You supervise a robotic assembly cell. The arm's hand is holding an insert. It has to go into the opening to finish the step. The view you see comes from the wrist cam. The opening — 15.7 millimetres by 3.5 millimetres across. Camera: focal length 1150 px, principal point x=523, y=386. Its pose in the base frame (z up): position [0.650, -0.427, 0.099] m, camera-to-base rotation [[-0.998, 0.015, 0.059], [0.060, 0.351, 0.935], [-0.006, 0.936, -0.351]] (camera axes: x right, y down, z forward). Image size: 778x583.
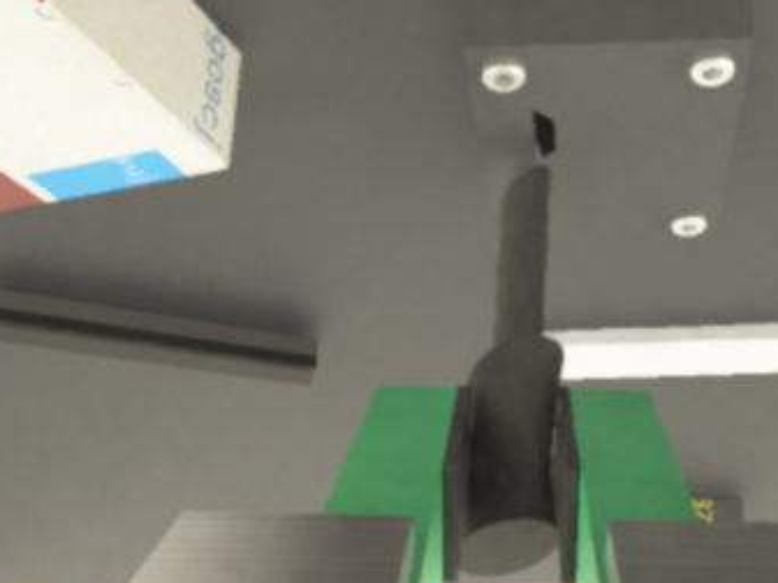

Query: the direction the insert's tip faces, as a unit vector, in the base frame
[-0.03, 0.16, -0.99]
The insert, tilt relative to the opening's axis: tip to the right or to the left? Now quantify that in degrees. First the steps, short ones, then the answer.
Tip at x=527, y=153
50 mm back along its center line: x=512, y=419
If it were straight, that would be at x=525, y=440
The difference has a component of 12.9 px to the left
At about 6.77 px/mm, that's 12.9 / 6.77 = 1.9 mm
Its tail end leans asin(1.9 / 50) = 2° that way, so its tip points to the right
Answer: 2 deg right
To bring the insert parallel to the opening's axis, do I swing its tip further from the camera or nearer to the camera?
Nearer
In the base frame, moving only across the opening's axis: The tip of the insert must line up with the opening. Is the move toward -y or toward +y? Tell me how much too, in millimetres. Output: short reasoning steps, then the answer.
Move to the right ≈ 2.9 mm, along [-1.00, 0.05, 0.00]
Move further from the camera ≈ -4.1 mm, along [0.05, 1.00, 0.00]
y: 2.9 × 0.05 + -4.1 × 1.0 = -4.0 mm
Answer: 4.0 mm -y
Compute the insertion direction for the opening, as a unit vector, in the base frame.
[0.00, 0.00, -1.00]
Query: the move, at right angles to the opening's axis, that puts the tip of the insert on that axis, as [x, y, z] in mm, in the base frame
[-3.1, -4.0, 0.0]
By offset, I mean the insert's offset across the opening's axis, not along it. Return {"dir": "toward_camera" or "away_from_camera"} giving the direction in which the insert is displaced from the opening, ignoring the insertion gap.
{"dir": "away_from_camera"}
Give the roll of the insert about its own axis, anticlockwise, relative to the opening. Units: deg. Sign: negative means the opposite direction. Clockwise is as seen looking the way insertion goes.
-27
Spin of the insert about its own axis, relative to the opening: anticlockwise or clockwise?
Clockwise
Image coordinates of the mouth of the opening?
x=545, y=136
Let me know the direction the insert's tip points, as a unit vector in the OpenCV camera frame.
[0.05, -0.87, 0.49]
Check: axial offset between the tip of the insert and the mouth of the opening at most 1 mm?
Yes
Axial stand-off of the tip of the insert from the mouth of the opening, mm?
0.7 mm
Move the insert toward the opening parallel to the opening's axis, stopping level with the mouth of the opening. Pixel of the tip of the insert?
x=527, y=149
